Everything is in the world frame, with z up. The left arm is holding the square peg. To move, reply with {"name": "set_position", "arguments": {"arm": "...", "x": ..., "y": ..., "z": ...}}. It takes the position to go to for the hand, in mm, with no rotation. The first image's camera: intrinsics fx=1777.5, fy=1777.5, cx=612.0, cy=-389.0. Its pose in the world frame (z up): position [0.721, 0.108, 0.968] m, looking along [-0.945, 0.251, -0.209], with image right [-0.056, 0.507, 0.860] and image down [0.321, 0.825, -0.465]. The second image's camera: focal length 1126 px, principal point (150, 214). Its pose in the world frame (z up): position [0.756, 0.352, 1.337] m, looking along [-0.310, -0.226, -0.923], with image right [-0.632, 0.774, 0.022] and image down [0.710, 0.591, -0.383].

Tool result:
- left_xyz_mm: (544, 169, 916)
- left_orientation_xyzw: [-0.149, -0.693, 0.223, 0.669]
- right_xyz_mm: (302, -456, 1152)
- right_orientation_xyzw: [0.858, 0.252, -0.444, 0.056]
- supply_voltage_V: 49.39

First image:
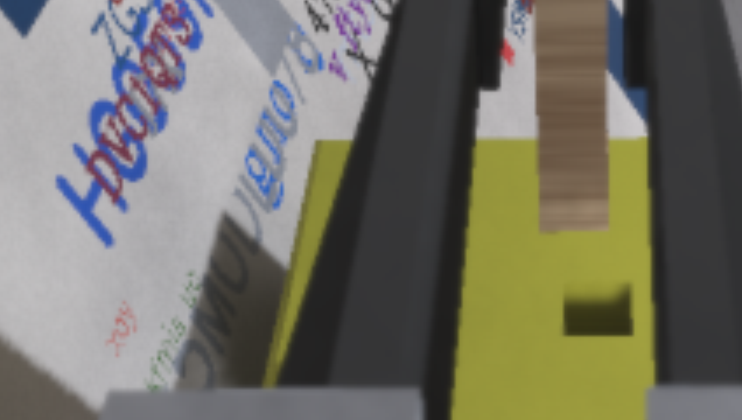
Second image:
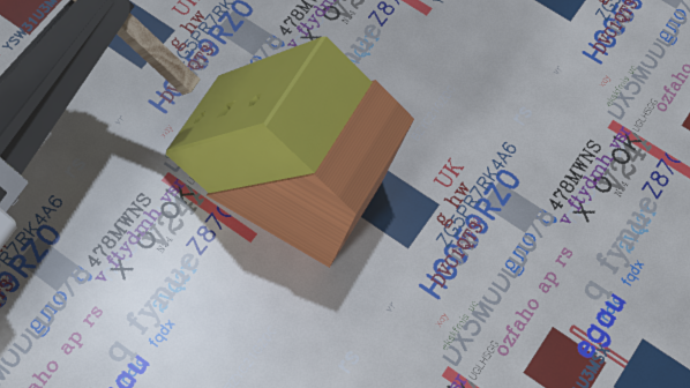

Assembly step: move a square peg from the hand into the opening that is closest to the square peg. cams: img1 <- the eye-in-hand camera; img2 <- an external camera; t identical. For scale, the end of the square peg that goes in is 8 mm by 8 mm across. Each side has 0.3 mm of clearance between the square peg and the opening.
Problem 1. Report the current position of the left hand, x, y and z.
(544, 169, 916)
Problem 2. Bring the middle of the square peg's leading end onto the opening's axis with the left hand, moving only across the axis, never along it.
{"name": "set_position", "arguments": {"arm": "left", "x": 541, "y": 170, "z": 918}}
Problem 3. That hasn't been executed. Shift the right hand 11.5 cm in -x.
{"name": "set_position", "arguments": {"arm": "right", "x": 187, "y": -456, "z": 1152}}
